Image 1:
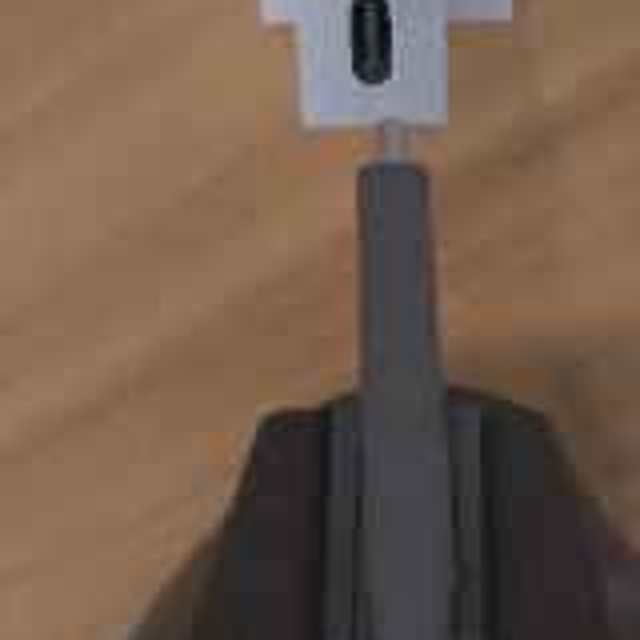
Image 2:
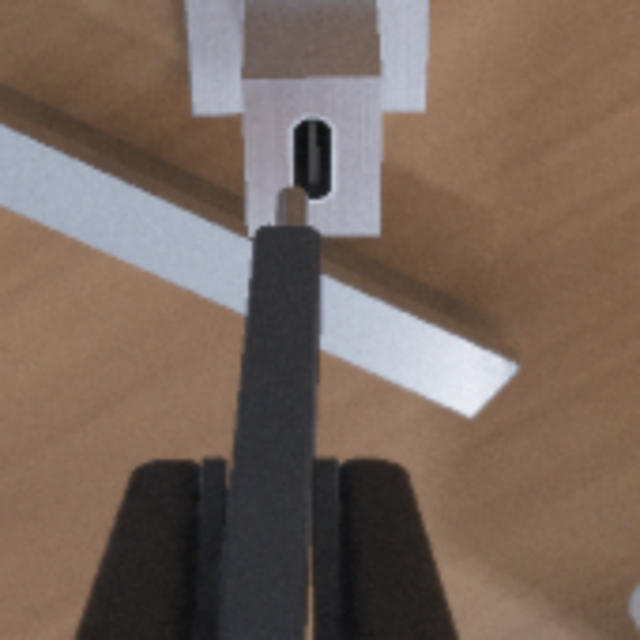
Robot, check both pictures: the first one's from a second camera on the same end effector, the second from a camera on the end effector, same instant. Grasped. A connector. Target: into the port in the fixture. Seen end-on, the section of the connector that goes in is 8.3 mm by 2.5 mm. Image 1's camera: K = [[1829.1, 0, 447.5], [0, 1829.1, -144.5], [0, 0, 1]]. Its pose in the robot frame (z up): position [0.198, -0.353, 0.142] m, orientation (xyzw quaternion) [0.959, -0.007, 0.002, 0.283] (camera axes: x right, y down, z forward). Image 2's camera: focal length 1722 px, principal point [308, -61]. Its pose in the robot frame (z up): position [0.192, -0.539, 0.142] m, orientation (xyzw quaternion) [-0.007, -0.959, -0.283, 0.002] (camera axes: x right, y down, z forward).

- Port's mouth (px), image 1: [371, 40]
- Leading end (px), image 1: [390, 157]
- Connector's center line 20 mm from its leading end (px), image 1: [399, 367]
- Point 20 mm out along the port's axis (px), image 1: [363, 220]
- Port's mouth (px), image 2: [312, 159]
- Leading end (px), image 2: [292, 224]
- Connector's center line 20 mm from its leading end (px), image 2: [279, 416]
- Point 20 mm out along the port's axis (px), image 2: [315, 330]
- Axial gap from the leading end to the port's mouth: 10.8 mm
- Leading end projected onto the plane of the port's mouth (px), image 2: [292, 137]
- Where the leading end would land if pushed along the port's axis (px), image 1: [393, 64]

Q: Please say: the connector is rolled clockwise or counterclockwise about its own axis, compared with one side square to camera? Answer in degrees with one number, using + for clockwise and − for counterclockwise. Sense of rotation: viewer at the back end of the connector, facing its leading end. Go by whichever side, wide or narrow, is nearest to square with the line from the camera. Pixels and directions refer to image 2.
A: -3

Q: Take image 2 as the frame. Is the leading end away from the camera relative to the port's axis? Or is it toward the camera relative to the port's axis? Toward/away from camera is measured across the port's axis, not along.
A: Toward

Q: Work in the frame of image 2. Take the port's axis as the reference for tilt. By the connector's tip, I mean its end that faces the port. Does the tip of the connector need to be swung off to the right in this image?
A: No.

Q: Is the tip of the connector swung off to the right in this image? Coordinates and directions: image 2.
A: Yes.
